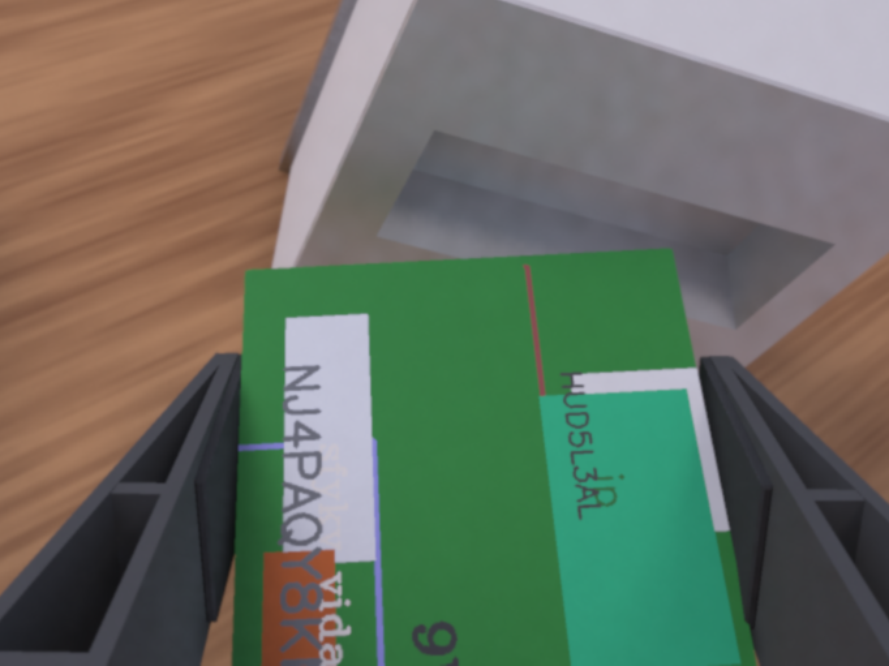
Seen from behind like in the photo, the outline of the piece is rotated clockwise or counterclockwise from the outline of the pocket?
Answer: counterclockwise

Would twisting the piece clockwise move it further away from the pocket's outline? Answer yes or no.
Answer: No

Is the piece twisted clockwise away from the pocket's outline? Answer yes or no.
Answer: No

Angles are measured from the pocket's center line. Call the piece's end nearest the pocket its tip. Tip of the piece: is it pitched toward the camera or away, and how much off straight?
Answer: Toward, 7°

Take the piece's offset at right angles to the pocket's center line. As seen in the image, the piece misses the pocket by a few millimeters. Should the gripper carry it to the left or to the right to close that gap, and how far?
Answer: To the right, 19 mm

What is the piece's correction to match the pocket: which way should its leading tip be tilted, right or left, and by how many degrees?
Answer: Right, 7 degrees

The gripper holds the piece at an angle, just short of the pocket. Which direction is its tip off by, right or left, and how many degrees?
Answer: Left, 7 degrees

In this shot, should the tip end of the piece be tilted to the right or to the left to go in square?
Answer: It should be tilted to the right.

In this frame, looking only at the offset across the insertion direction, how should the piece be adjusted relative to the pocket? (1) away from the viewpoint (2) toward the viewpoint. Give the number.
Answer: 1

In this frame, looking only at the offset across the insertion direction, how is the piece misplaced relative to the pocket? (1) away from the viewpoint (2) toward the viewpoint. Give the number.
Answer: 2
